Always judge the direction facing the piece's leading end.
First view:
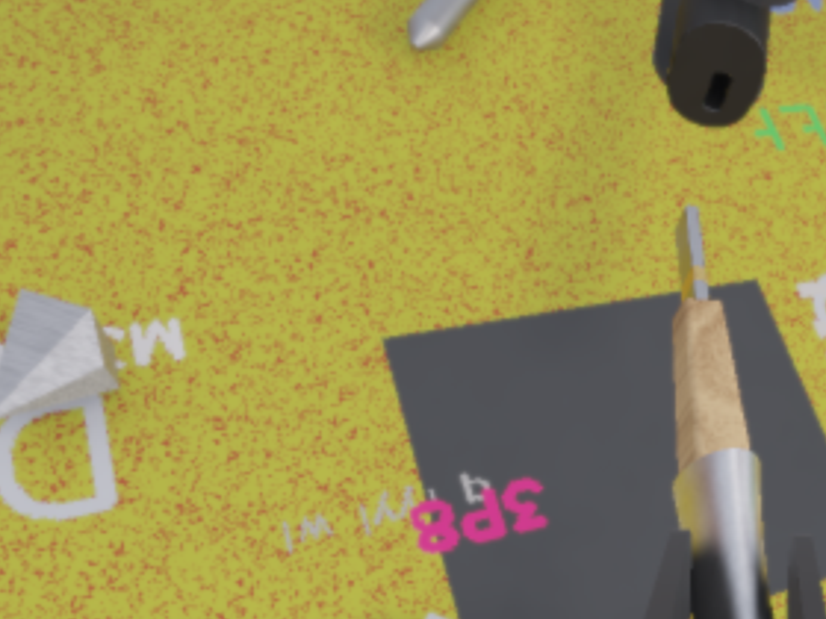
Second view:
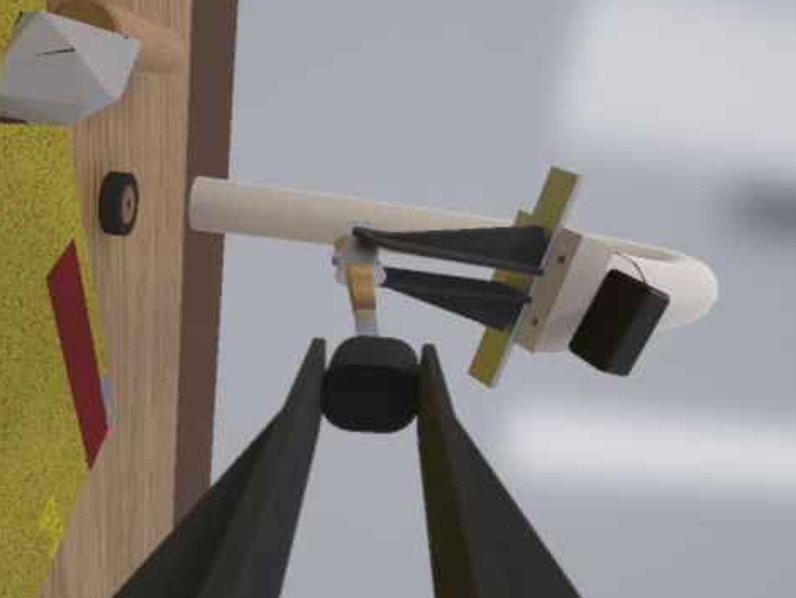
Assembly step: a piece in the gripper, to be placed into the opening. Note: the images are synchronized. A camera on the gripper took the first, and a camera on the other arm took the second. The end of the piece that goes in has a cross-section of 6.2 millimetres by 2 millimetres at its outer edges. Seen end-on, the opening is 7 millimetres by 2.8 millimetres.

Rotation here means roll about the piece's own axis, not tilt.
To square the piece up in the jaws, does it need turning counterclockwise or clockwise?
Clockwise
